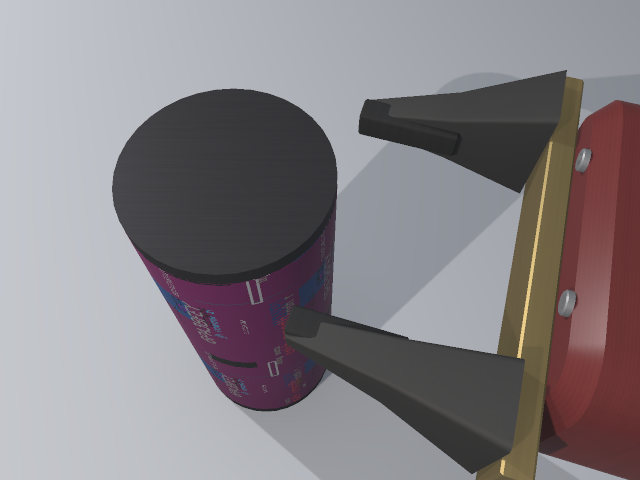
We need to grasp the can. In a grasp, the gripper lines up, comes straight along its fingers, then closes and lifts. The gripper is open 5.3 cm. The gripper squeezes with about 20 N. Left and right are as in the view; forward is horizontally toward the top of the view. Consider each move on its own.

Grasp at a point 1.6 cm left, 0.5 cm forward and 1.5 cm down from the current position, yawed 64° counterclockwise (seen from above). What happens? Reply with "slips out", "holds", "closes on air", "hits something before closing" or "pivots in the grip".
hits something before closing

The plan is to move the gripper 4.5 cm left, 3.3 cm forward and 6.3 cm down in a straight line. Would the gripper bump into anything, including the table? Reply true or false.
true

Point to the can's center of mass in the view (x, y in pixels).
[253, 287]

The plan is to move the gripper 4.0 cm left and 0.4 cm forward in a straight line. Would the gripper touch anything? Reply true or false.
true

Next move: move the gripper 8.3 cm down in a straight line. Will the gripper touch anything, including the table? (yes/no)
no
